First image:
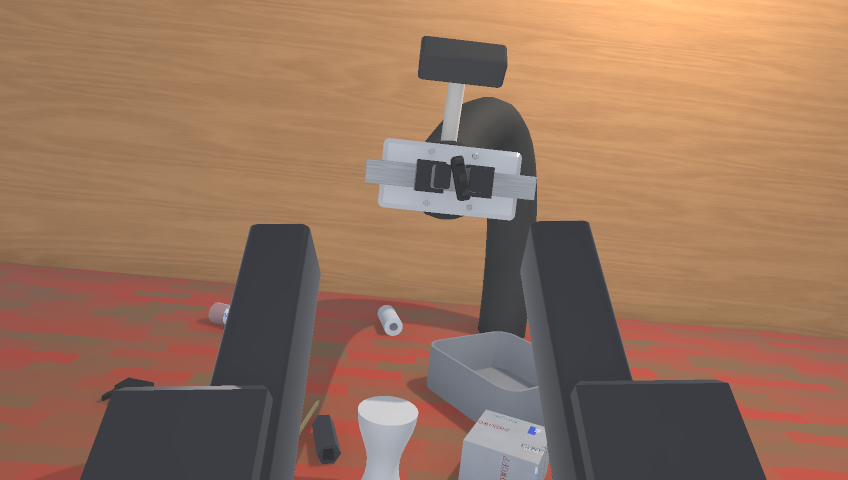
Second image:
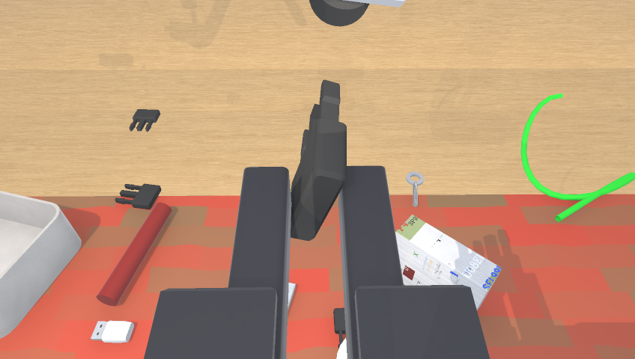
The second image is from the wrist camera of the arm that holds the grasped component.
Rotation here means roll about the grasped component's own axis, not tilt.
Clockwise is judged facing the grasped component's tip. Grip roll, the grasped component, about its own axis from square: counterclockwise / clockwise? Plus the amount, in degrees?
counterclockwise, 17°
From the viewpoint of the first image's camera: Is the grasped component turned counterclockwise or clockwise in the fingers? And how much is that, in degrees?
counterclockwise, 17°
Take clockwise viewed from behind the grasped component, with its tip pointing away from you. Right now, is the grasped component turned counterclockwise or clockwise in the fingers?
clockwise
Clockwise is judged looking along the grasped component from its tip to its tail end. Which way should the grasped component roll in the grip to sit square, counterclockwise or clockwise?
clockwise
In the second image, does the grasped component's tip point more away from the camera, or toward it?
away
